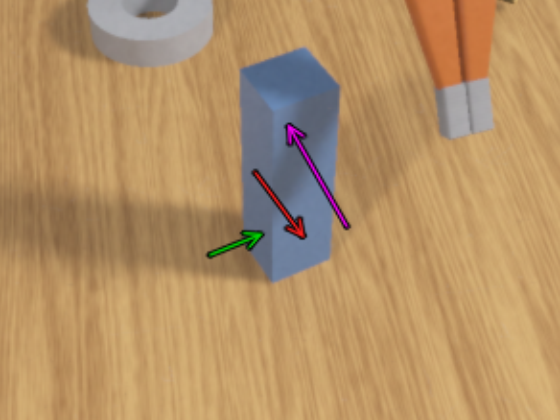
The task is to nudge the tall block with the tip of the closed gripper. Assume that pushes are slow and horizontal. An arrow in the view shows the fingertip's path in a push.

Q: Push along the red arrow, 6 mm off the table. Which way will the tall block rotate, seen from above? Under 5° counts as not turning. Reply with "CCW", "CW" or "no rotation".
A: CW

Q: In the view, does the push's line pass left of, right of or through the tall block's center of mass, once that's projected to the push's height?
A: Right of it

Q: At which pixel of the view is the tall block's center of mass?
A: [287, 171]

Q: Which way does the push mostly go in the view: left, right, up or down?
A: down

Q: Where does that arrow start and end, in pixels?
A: From [255, 172] to [302, 235]
